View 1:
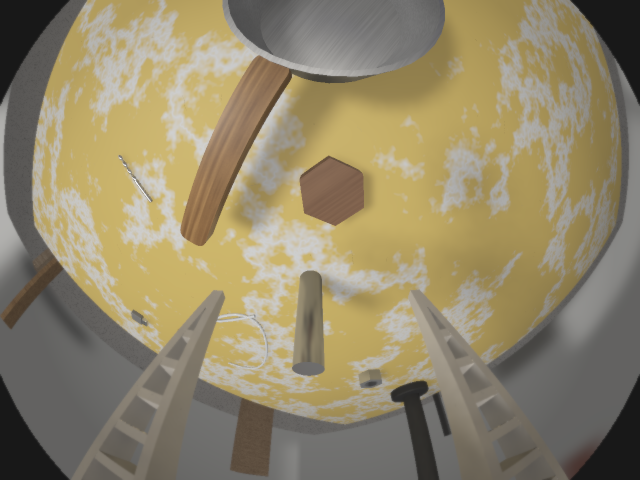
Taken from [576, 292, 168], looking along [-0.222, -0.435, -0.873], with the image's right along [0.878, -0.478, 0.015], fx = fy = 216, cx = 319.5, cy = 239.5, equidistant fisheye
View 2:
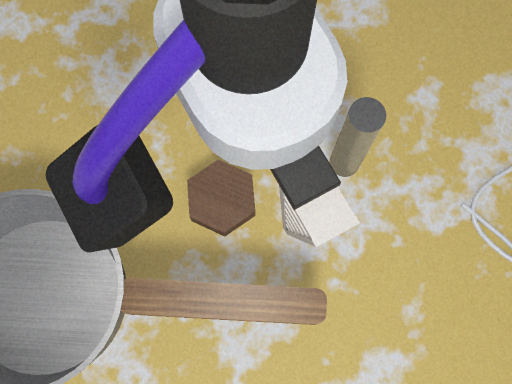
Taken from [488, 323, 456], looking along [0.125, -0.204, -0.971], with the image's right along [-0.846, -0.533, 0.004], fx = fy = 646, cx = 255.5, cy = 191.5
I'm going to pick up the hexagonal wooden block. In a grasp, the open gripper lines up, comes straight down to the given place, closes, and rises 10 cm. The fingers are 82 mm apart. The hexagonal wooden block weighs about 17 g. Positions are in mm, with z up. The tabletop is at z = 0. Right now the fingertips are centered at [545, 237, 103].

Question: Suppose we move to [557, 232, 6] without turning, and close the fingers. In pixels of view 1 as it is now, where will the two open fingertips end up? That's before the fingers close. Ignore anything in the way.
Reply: [281, 208] and [381, 209]

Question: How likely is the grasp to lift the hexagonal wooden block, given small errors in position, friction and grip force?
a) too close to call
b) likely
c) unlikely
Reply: a

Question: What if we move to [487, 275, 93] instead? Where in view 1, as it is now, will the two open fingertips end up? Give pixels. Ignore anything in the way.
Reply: [130, 264] and [253, 272]

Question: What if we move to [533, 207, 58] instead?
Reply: [262, 283] and [381, 282]

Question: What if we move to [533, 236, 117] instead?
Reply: [197, 324] and [392, 329]
